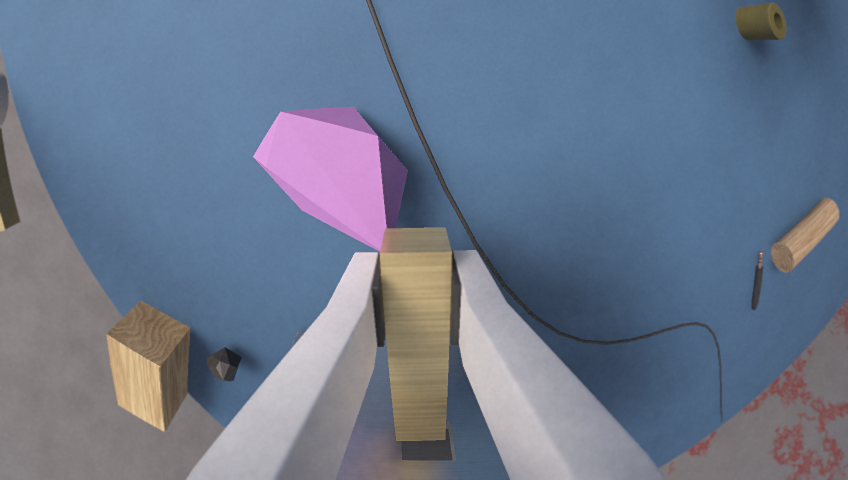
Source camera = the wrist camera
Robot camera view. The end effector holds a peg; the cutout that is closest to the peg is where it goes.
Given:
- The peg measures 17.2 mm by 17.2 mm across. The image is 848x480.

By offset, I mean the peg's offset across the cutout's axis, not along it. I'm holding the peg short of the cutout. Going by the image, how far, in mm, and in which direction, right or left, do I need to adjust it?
3.9 mm, right
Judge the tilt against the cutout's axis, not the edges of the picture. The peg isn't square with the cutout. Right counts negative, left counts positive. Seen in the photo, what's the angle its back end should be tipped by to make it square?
-7°
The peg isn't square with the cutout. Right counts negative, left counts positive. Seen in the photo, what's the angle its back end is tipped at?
7°
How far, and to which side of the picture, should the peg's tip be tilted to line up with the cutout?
7° to the left
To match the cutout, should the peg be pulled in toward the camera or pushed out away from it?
Pulled in
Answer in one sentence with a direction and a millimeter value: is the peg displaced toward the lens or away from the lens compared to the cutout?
It is displaced 2.1 mm away from the lens.
